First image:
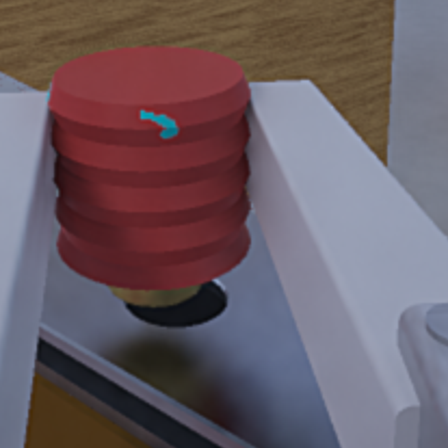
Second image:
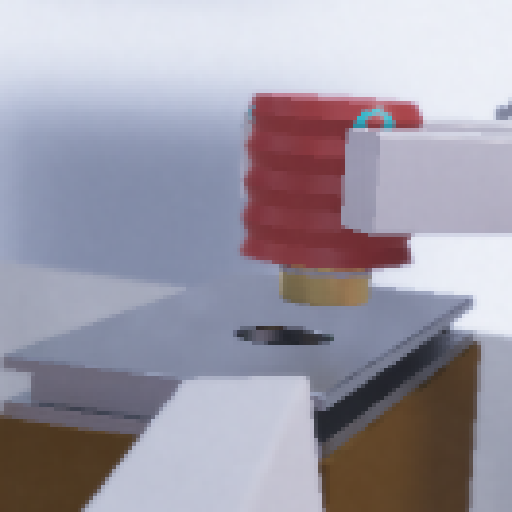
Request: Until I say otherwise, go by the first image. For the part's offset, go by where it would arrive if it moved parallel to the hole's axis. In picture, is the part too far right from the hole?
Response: No
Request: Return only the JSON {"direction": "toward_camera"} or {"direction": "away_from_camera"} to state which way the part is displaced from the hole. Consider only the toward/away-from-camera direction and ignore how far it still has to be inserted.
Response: {"direction": "toward_camera"}
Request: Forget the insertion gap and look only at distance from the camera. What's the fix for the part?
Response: Move it away from the camera.
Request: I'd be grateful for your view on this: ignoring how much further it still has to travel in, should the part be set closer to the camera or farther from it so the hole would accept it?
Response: farther
